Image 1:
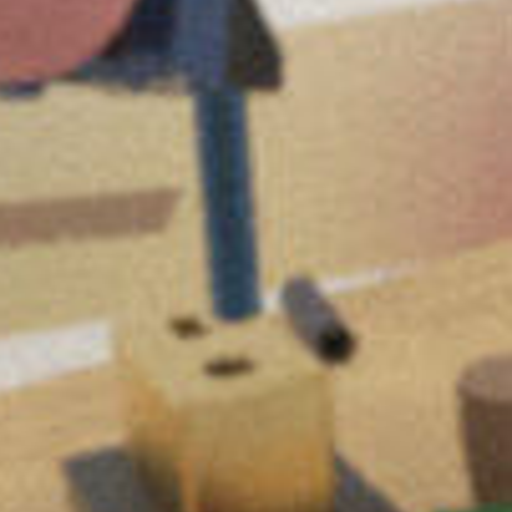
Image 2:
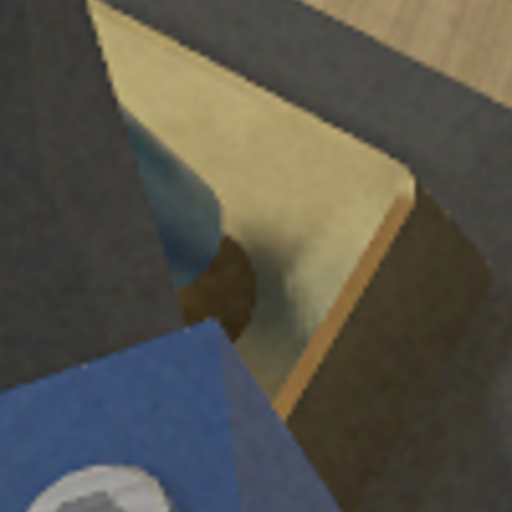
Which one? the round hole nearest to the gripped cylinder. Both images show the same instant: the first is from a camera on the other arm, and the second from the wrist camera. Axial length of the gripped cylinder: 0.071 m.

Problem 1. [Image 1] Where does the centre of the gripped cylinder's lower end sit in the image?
(237, 319)
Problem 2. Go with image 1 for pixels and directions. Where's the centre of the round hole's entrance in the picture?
(228, 367)
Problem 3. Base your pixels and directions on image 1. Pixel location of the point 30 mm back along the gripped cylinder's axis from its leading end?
(223, 147)
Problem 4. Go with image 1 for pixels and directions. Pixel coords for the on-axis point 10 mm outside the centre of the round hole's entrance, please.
(223, 316)
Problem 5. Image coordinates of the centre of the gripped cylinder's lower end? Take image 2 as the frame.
(167, 237)
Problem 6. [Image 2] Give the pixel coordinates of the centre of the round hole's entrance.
(188, 293)
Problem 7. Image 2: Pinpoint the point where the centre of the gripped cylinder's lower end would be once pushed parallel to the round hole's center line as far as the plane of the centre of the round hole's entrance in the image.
(203, 261)
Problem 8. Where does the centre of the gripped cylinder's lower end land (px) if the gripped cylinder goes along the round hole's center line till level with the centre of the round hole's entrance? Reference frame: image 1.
(241, 363)
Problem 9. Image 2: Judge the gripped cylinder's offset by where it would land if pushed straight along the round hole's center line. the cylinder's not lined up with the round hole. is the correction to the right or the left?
to the left
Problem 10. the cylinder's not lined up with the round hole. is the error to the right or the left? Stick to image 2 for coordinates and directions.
to the right
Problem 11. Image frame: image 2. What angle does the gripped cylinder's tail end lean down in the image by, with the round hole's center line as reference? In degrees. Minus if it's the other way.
-7
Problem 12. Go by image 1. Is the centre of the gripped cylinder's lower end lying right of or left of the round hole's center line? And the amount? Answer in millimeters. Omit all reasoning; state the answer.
Right, 2.5 mm
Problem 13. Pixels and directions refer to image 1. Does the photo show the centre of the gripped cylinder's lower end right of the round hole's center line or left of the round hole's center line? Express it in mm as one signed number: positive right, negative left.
2.5
